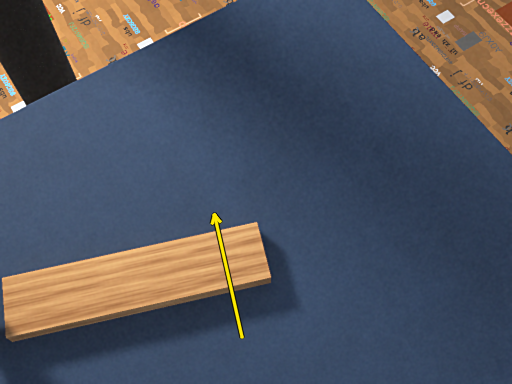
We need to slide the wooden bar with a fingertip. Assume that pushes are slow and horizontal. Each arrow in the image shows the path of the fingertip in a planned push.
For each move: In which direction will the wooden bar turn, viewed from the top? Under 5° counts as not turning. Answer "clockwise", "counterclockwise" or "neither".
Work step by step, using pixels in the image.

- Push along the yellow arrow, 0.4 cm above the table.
Center of mass: (137, 280)
Path: (242, 337) to (214, 214)
Looking along the push, its line passes 6.3 cm right of the center of mass.
Pushing on the right turns it counterclockwise.
Answer: counterclockwise
